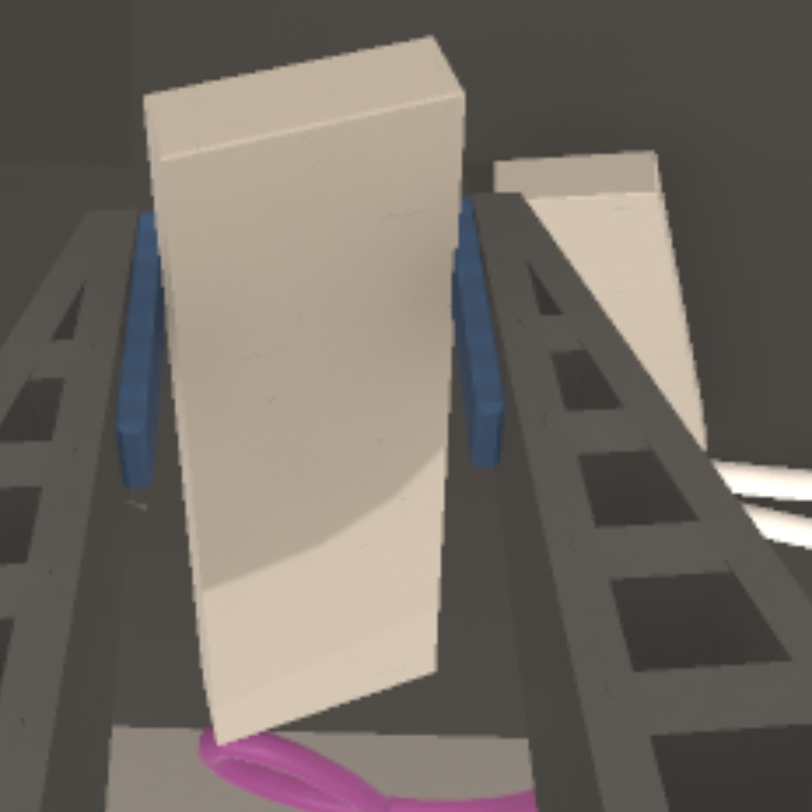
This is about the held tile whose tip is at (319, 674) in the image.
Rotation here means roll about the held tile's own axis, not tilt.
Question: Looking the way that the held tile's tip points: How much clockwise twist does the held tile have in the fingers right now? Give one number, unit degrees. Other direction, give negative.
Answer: -14

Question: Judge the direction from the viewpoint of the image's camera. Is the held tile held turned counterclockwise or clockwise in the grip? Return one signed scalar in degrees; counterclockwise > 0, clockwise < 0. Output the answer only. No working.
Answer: 14

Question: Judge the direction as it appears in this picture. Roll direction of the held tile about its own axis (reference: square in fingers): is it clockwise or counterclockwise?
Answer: counterclockwise

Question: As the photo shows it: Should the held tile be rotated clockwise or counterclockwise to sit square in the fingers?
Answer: clockwise

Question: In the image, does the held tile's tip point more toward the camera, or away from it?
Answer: away
